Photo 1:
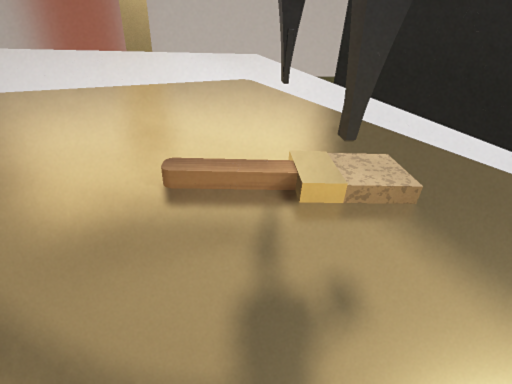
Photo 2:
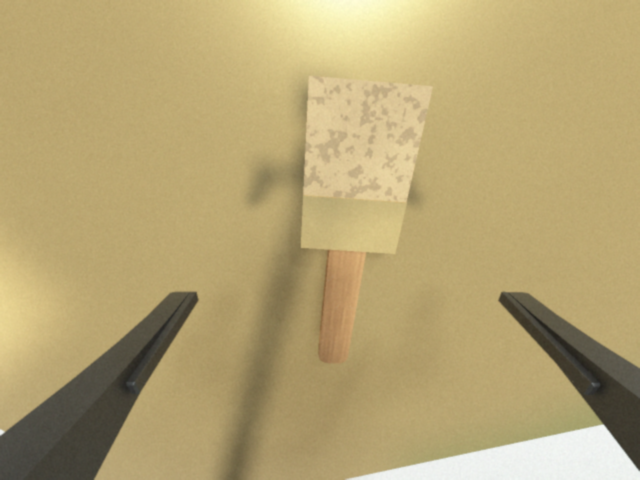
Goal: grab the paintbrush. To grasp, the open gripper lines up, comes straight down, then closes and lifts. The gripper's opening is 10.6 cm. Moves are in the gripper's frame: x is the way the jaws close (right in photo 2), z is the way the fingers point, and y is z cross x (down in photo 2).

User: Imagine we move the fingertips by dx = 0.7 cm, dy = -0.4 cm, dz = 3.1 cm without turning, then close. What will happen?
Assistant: The fingers miss it, and close on air.
